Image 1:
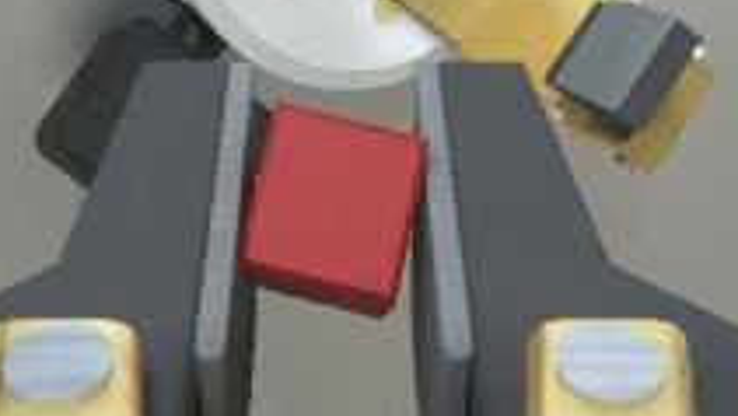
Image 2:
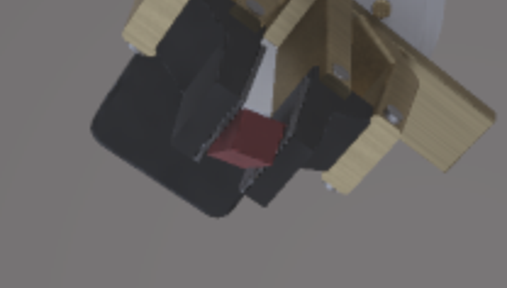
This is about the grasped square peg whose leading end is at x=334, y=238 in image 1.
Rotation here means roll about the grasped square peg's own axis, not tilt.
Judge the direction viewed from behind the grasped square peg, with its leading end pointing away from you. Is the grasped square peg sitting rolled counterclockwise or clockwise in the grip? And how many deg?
13.6° clockwise
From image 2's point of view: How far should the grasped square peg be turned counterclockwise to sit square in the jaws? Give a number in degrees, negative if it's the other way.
-13.6
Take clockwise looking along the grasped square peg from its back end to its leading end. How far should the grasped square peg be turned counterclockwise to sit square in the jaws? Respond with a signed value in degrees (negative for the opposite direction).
13.6
